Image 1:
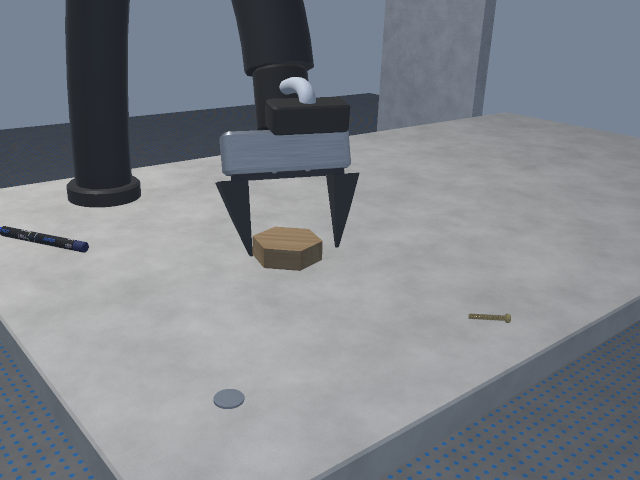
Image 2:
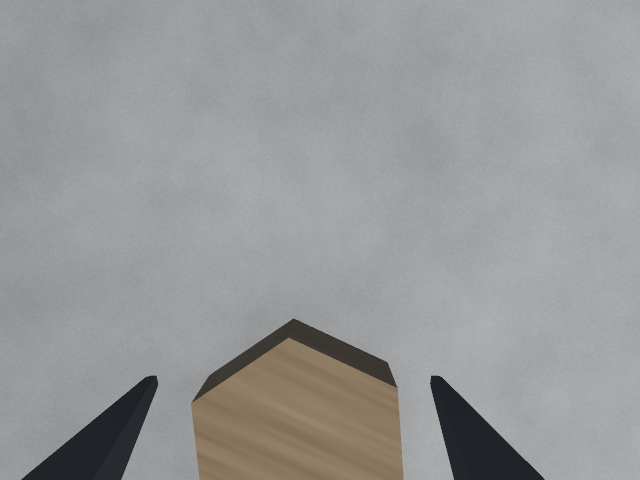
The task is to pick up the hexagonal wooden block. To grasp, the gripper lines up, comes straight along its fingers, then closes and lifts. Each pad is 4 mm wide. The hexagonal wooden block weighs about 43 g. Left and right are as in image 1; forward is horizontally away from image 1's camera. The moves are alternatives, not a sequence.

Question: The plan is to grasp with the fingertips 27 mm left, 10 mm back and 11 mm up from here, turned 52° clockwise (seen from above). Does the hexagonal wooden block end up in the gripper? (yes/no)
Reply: no

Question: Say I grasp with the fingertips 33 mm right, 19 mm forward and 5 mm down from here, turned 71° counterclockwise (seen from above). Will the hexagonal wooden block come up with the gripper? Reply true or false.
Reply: false

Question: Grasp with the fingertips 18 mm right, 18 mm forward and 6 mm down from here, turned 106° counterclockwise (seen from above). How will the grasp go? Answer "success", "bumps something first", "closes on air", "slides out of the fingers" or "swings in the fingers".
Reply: bumps something first

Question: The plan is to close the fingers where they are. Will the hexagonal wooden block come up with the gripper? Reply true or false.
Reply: true

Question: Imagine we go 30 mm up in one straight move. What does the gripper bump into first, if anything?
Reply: Nothing

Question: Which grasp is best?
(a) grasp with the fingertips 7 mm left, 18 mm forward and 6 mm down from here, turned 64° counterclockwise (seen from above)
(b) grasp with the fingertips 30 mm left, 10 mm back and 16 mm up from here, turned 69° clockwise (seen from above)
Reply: (a)

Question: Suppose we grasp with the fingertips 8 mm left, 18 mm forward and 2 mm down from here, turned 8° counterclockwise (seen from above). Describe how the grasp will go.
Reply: It's held firmly, and lifts cleanly.

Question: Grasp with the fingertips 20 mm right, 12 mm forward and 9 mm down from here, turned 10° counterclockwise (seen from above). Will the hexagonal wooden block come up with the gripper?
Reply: No.
